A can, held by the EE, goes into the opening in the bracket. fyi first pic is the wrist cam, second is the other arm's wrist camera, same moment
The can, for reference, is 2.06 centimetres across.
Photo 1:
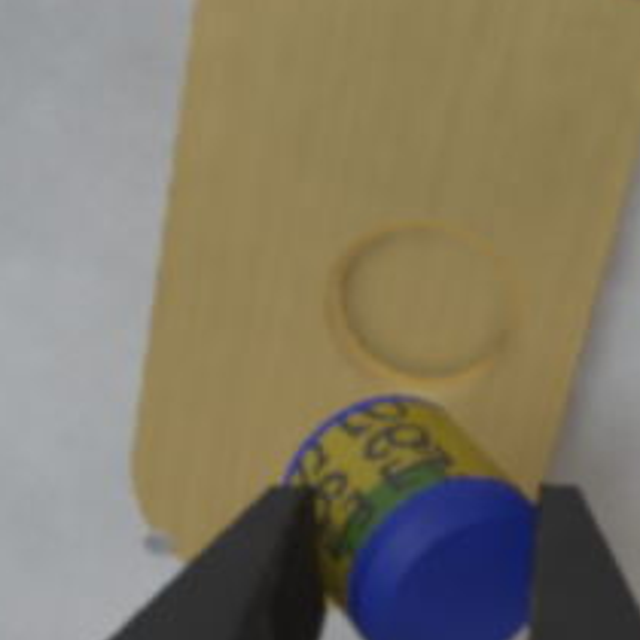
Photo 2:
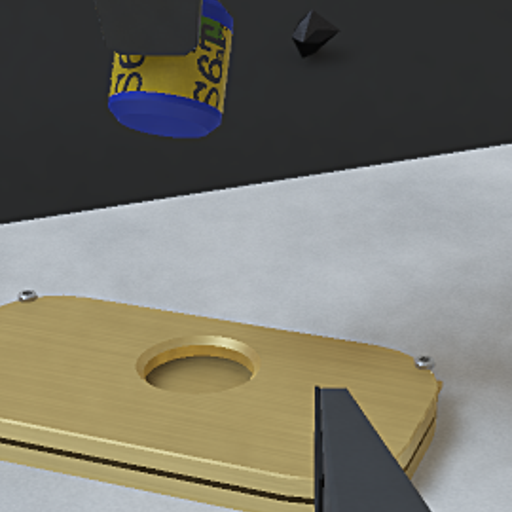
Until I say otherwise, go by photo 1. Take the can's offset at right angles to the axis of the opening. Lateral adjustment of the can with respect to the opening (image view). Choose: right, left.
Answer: Right

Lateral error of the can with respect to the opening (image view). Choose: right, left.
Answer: Left

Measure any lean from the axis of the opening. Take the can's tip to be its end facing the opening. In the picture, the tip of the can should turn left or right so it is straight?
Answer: right

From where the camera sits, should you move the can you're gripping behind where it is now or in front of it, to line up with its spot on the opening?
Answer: Behind
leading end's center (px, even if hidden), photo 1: x=367, y=476
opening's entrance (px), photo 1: x=423, y=314
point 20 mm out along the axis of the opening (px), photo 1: x=405, y=386
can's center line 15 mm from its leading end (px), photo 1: x=433, y=553
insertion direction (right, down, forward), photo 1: [0.00, -0.54, 0.84]
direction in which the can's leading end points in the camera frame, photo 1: [-0.52, -0.52, 0.67]
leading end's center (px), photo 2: x=163, y=126
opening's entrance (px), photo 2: x=198, y=363
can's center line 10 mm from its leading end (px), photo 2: x=170, y=71
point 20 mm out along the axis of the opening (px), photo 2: x=194, y=271
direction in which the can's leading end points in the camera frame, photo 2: [-0.12, 0.99, -0.01]
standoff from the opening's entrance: 48.8 mm
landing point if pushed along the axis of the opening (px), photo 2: x=175, y=363
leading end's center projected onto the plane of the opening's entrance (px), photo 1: x=418, y=279
